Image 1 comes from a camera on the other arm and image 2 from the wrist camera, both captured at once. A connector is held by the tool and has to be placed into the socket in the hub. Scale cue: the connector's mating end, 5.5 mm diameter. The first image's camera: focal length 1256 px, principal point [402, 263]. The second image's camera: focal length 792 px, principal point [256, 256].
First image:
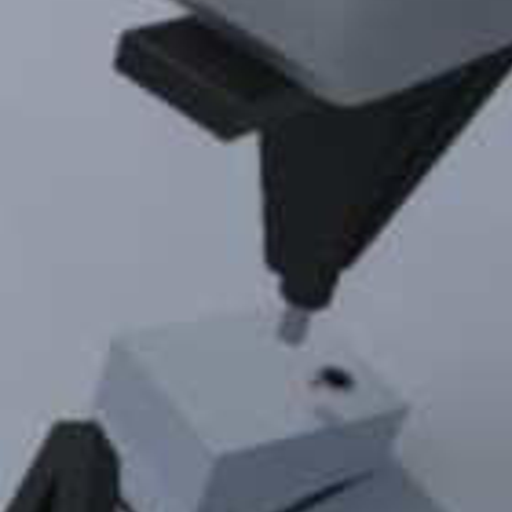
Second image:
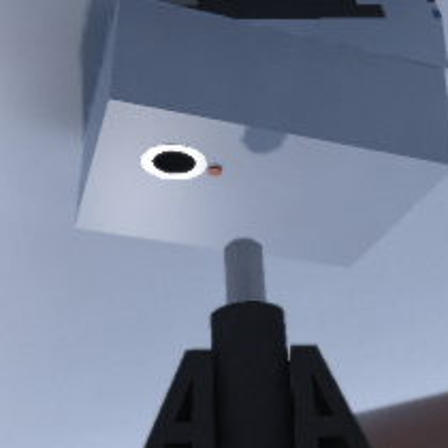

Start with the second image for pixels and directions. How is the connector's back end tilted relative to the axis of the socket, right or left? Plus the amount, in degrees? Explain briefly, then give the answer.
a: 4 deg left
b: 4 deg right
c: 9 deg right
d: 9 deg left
Leading end at [242, 243]
20 mm back along its center line: [251, 379]
If it were straight, that would be at [241, 379]
The difference has a component of 10.1 px right
At about 7.6 px/mm, that's 10.1 / 7.6 = 1.3 mm
Its back end leans asin(1.3 / 20) = 4° that way, so its leading end points left
Answer: b
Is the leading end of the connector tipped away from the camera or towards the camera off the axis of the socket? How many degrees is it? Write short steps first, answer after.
If it were straight, the connector would be seen about 64° from end-on
It's seen about 63° from end-on
Its back end leans 64 - 63 = 1° towards the camera, so its leading end points away from the camera
Answer: Away, 1 deg
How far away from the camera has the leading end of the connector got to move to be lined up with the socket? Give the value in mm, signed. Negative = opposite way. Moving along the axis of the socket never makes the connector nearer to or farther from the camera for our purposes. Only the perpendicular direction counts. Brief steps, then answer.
The second image: leading end at [242, 243], socket at [174, 162]
The first image: leading end at [288, 339], socket at [336, 378]
Let g be the gap along the axis, d the offset away from the second image's camera, and s the offset to the right in the second image
s ≈ 9.9 mm
In the second image it looks 10.8 mm out along the axis: 0.85 g + 0.53 d - 0.03 s = 10.8
In the first image it looks -11.3 mm across the axis (right is positive): -0.92 d - 0.4 s = -11.3
Solving: g = 8.1 mm, d = 8.0 mm
Answer: -8.0
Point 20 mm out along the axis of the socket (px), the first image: [370, 297]
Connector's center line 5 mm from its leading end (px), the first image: [296, 318]
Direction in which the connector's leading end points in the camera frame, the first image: [-0.32, 0.79, 0.52]
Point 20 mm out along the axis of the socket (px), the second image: [166, 297]
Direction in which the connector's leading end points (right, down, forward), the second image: [-0.06, -0.90, 0.44]
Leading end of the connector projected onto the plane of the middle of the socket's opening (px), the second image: [243, 194]
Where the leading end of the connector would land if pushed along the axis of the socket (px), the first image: [276, 372]
